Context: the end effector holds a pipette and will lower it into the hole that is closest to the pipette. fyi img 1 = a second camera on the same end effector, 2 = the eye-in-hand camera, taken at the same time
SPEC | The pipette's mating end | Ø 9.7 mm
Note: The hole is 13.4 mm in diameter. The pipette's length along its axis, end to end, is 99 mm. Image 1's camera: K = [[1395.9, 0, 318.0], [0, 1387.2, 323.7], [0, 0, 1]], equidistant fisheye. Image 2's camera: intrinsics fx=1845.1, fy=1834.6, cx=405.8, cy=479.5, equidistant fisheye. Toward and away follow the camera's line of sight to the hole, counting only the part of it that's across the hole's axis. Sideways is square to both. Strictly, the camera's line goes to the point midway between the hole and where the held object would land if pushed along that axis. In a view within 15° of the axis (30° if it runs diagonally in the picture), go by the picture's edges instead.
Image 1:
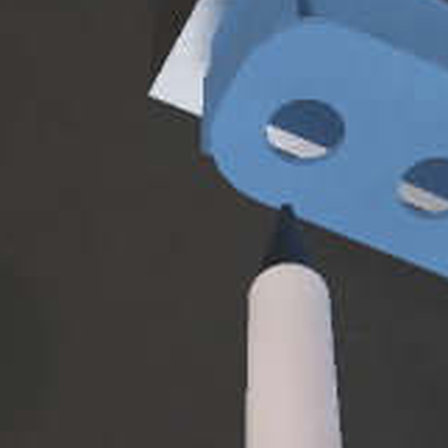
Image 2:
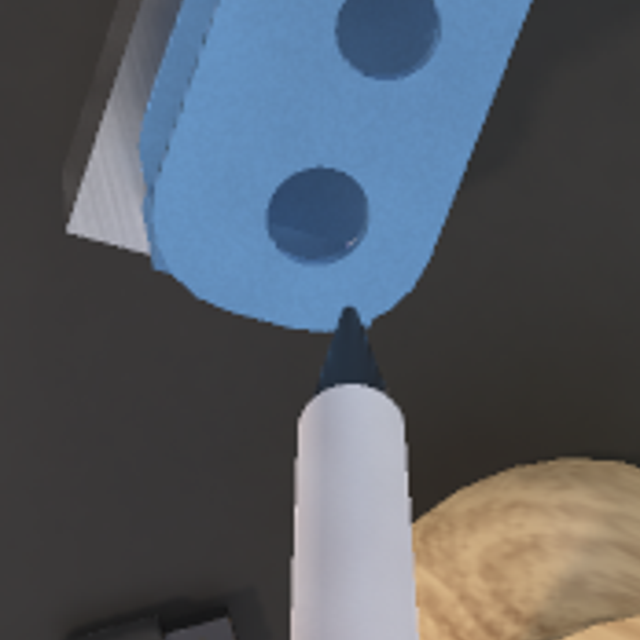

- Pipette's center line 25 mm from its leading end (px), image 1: x=288, y=284
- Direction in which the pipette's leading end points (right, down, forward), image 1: [-0.03, -0.50, 0.87]
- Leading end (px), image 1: x=286, y=208
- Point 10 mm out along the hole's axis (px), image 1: x=308, y=164
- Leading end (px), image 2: x=349, y=313
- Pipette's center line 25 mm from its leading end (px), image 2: x=351, y=412
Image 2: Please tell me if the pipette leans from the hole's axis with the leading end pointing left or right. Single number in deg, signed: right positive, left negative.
10
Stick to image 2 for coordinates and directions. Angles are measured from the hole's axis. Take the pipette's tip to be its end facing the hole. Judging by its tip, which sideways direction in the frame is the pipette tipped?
Right
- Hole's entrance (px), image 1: x=305, y=133
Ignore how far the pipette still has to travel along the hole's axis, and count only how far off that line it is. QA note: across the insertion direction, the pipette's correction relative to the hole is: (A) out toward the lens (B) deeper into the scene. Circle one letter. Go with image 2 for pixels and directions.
A
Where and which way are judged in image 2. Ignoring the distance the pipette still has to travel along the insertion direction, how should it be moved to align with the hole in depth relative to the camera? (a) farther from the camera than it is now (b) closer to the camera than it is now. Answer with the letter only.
b
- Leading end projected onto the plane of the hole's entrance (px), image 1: x=280, y=131
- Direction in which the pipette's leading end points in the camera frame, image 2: [-0.03, -0.50, 0.87]
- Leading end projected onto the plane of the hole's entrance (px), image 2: x=320, y=247
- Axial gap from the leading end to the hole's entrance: 23 mm
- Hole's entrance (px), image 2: x=318, y=216
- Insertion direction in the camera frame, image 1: [-0.06, -0.63, 0.77]
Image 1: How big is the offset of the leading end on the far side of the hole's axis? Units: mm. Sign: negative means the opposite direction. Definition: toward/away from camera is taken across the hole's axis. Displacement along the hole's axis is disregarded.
-1
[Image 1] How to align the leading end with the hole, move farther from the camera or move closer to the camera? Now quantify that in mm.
1 mm farther
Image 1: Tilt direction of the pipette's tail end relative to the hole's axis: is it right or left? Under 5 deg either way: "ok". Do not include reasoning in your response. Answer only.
ok
